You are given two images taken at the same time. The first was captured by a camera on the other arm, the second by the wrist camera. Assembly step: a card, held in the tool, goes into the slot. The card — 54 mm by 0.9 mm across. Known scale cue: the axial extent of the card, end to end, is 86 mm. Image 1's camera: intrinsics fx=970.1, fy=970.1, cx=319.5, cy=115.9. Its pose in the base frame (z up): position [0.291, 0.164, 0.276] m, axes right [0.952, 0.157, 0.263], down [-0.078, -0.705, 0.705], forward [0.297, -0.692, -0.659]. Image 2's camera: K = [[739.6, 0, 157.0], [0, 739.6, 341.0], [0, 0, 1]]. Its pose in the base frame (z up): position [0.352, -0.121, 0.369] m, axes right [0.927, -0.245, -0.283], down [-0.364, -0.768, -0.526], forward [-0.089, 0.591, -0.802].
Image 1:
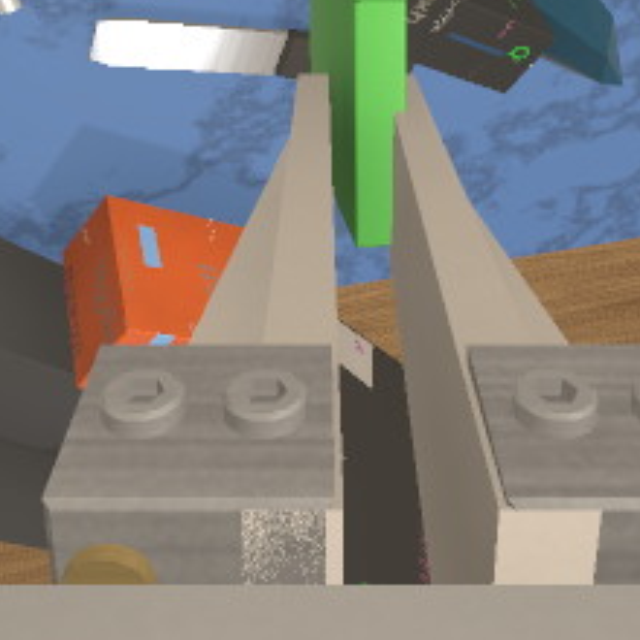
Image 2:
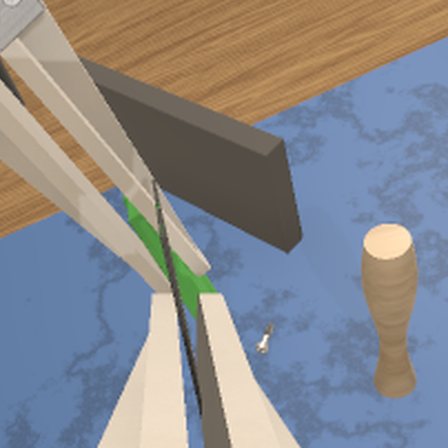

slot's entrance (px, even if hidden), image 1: (350, 188)
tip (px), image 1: (376, 347)
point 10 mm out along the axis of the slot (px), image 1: (351, 243)
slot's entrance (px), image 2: (186, 288)
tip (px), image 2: (173, 267)
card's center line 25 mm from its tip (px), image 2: (177, 289)
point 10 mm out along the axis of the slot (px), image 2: (189, 296)
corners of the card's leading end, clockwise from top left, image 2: (152, 184), (155, 184), (192, 345), (189, 345)
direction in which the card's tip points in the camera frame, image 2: [-0.02, -0.33, 0.95]
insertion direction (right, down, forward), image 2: [-0.05, -0.35, 0.94]
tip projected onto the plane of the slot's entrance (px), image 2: (168, 250)
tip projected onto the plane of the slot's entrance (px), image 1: (376, 213)

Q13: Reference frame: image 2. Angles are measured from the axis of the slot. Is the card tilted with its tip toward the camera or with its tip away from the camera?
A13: It's tilted 2° with its tip away from the camera.

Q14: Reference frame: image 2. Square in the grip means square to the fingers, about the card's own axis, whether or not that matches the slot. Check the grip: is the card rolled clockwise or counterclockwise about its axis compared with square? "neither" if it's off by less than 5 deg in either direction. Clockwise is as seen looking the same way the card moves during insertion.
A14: counterclockwise

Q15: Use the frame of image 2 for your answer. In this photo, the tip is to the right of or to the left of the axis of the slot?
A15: left

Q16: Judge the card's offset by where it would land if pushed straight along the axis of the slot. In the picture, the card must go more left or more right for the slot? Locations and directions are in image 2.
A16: More right

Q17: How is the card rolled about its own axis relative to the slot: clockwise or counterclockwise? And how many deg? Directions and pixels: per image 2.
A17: 21 deg clockwise

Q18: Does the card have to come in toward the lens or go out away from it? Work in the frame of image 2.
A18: out

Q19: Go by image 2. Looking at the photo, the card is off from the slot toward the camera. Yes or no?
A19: Yes
